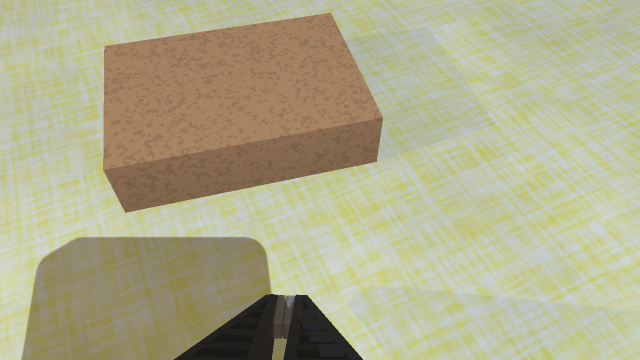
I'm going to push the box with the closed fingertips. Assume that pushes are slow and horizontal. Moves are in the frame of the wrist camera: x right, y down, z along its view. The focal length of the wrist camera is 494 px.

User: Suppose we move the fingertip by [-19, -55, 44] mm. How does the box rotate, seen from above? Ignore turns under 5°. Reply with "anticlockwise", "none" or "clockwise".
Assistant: none

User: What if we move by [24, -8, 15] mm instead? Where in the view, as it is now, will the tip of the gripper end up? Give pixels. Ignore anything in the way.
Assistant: [365, 266]

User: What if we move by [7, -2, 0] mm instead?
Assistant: [311, 295]

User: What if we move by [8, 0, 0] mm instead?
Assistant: [314, 303]

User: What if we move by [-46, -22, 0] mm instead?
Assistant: [127, 226]

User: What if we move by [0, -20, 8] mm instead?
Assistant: [288, 231]
